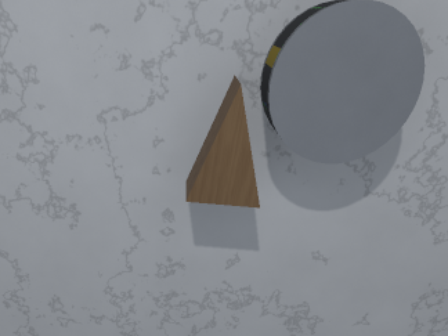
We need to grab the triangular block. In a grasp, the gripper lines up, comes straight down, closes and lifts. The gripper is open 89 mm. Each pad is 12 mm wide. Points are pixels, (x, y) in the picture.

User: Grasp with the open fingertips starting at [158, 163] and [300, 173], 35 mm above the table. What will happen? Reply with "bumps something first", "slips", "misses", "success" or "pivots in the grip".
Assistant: success
